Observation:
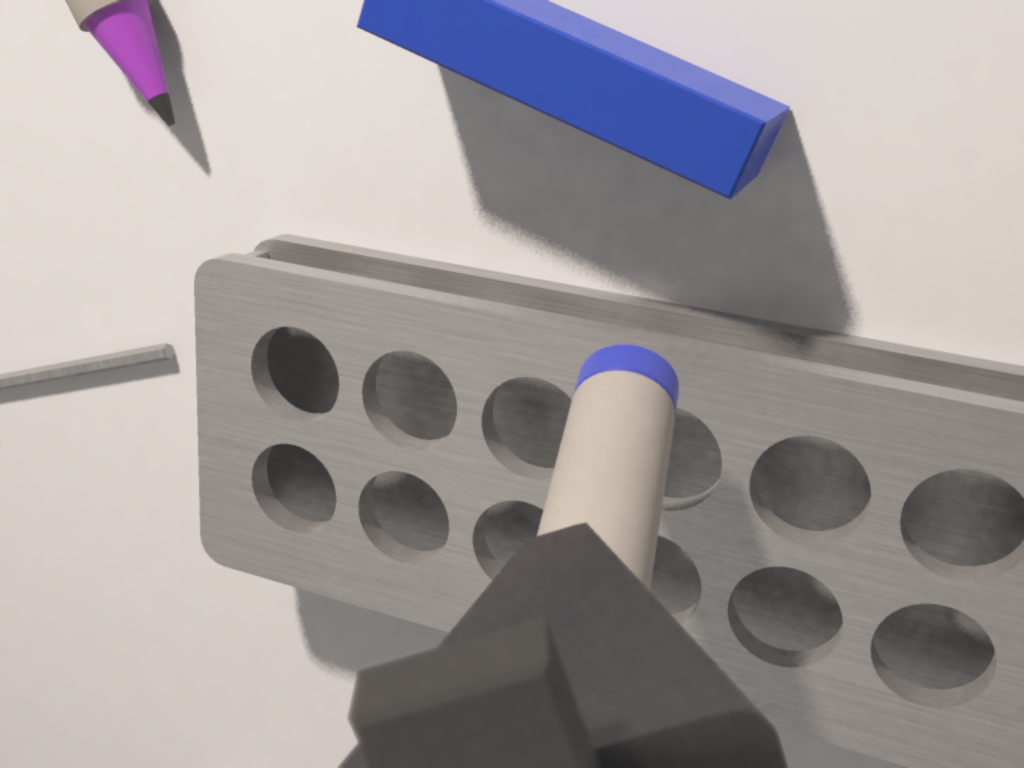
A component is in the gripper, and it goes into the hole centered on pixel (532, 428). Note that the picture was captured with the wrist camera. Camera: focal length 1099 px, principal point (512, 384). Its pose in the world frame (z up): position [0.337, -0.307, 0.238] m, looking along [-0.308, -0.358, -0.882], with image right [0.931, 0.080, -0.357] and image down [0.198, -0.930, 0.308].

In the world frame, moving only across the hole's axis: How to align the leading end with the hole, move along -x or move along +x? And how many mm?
24.4 mm -x

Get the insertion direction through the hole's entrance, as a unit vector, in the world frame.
[0.00, 0.00, -1.00]

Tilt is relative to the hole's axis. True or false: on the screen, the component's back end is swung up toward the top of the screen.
False

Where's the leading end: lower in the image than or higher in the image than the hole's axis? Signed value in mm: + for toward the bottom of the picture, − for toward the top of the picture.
-20.5

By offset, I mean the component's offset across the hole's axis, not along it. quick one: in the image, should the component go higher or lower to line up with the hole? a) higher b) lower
b

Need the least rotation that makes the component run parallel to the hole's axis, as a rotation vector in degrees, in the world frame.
[-20, -10, 0]

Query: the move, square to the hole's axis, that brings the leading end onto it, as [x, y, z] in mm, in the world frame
[-24.4, -22.7, 0.0]

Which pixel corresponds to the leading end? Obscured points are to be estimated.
(629, 381)

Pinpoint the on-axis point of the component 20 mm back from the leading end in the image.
(614, 454)

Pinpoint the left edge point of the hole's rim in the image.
(481, 421)

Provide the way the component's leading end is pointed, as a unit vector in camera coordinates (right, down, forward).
[0.21, -0.63, 0.75]

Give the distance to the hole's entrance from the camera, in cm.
23.8 cm

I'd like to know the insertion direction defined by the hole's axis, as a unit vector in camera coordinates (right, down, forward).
[0.36, -0.31, 0.88]

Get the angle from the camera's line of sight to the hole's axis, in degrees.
29.0

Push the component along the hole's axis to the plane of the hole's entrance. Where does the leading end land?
(654, 351)

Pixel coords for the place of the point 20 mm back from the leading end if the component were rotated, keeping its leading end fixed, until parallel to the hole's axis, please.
(598, 417)
